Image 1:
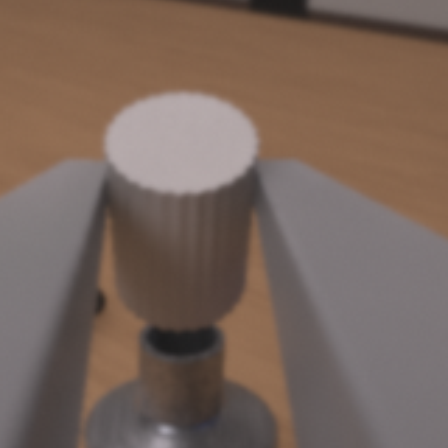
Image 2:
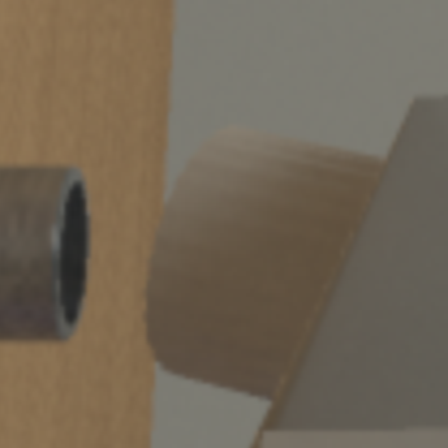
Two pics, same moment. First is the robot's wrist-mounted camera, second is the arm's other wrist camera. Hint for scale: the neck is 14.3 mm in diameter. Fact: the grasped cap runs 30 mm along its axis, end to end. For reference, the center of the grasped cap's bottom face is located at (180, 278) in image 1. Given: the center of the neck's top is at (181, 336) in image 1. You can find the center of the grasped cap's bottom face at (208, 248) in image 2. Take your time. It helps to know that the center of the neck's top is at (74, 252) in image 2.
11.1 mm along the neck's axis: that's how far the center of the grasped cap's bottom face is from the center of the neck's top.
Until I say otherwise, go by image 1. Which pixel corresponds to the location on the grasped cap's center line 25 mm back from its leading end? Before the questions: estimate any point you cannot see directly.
(181, 165)
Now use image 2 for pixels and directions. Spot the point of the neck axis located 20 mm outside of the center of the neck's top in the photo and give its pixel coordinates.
(315, 251)
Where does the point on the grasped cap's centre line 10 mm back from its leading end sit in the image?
(317, 274)
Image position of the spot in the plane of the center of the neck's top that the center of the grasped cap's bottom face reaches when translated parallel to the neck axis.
(73, 249)
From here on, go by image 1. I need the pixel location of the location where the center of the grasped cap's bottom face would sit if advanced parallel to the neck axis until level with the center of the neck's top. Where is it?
(180, 336)
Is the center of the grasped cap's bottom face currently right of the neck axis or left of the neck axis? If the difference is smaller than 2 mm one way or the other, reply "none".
none
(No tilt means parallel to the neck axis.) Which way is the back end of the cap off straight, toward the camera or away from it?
Toward the camera, by 22°.
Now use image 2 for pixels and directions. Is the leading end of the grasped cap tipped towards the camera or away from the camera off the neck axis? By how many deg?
Away, 18°
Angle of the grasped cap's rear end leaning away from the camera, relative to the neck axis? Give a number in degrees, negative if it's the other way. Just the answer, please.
-18
